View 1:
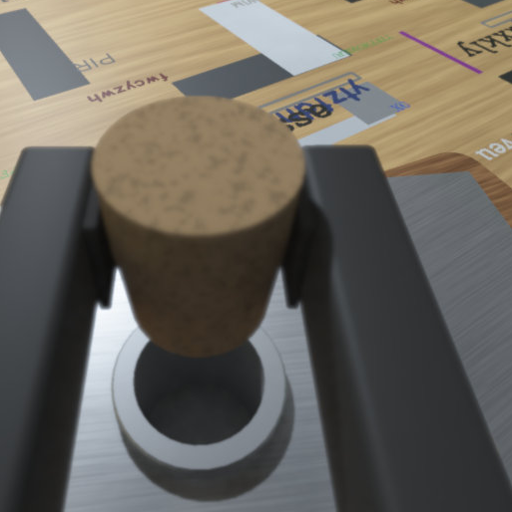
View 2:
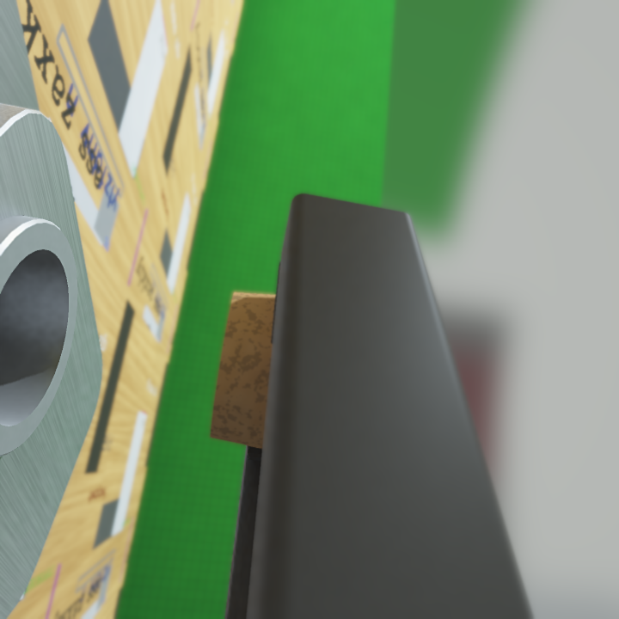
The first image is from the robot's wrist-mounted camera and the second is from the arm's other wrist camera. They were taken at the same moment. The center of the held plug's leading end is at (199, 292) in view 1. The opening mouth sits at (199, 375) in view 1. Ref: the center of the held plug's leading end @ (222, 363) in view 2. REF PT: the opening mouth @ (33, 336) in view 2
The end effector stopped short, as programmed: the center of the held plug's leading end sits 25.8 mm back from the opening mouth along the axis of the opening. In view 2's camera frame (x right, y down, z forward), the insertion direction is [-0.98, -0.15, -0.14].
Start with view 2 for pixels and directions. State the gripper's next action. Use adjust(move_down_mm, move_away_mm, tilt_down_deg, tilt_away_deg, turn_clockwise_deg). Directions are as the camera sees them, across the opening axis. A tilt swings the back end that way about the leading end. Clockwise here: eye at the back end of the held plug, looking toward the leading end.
adjust(-0.1, 0.1, 0, 0, 0)
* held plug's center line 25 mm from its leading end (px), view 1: (198, 169)
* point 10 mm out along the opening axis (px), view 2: (109, 346)
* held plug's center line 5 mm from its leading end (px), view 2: (257, 367)
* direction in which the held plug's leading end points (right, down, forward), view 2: [-0.98, -0.15, -0.14]
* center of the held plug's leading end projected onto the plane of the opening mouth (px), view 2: (32, 337)
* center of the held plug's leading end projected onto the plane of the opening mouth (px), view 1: (199, 376)
